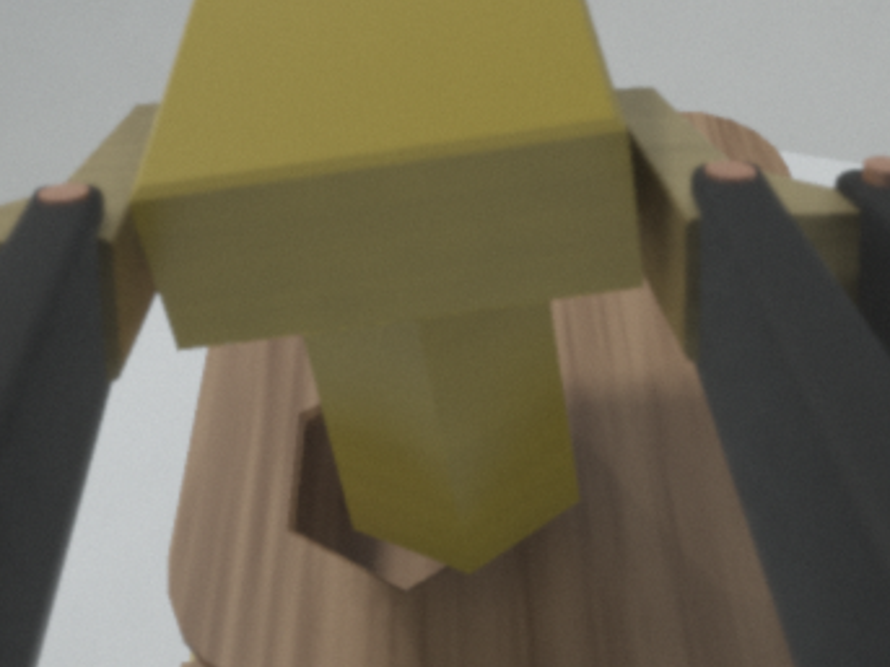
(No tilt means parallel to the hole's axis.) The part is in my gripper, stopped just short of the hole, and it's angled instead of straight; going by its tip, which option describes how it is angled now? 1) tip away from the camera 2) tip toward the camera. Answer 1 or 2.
2
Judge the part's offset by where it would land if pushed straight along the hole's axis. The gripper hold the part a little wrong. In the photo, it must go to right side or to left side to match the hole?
Left side
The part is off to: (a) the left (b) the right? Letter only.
b
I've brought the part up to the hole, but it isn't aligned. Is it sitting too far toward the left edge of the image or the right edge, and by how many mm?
The right edge, 8.0 mm
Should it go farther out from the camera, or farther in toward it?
Farther out from the camera, 3.0 mm.
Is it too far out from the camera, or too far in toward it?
Too far in toward the camera, 3.0 mm.
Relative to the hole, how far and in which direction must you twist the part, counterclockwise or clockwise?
Twist it 2° clockwise.
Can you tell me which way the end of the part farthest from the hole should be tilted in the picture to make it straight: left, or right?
Right
